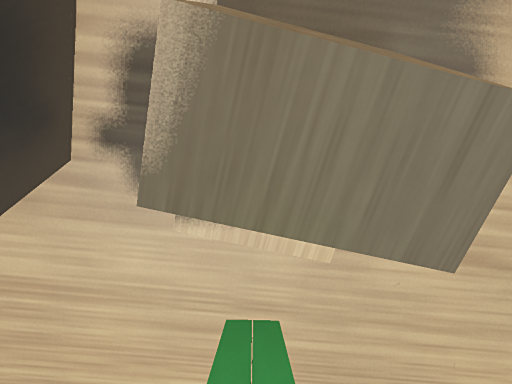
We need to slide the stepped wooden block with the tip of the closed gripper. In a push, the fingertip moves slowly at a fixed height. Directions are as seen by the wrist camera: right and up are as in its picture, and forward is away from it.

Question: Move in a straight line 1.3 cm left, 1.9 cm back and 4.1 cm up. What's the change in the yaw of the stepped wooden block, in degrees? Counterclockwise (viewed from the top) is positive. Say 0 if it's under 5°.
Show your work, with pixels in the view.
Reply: The push goes from [252, 330] to [177, 142].
In the view, it goes mostly up.
The center of mass is at [295, 127]. Projected to the push's height, it's at [309, 172].
The push's line passes left of the center of mass.
Pushing up, left of the center of mass, turns it clockwise.
Answer: -22

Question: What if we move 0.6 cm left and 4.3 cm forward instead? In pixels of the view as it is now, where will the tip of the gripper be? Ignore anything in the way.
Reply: [237, 284]

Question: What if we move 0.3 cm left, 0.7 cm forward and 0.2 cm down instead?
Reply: [240, 327]
